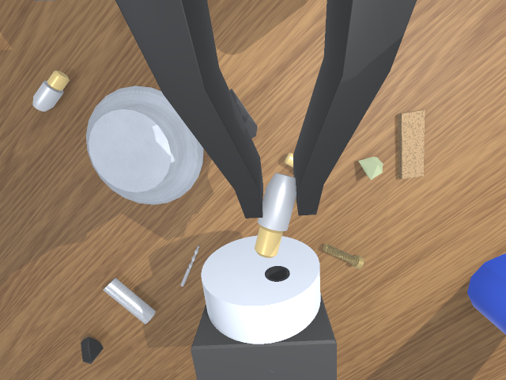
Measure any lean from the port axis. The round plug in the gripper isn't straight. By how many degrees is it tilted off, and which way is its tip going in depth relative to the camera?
9.0°, tip toward the camera
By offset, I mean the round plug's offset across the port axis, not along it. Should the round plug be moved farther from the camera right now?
Yes
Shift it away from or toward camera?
Away
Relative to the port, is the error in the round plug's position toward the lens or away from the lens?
Toward the lens
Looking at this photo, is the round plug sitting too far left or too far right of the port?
It's sitting too far left.
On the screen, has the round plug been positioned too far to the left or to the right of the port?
It has been positioned too far to the left.
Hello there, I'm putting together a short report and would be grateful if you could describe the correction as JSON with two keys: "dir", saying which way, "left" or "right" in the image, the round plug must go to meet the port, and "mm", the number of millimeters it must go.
{"dir": "right", "mm": 5.3}
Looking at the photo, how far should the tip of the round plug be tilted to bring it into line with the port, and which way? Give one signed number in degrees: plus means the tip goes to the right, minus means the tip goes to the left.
18.9°
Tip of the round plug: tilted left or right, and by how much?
Left by 18.9°
